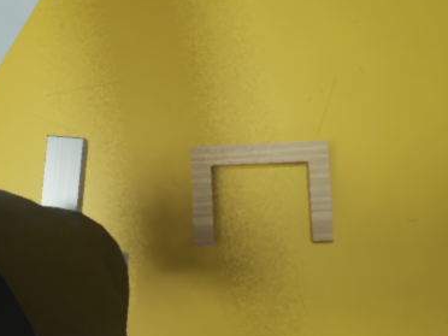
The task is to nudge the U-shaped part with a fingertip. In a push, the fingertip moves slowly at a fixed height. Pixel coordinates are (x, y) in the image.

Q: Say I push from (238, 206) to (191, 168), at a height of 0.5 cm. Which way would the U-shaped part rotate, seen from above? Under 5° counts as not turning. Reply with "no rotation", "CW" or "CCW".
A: CW
